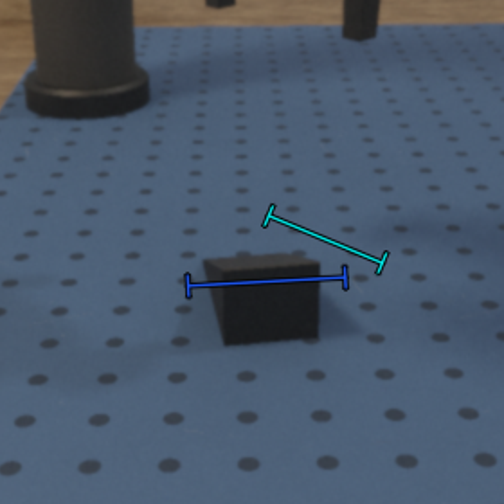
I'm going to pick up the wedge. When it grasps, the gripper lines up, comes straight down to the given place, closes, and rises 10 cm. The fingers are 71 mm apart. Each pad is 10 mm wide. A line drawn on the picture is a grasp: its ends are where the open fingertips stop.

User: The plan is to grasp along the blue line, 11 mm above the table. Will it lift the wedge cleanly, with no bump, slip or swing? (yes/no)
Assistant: yes
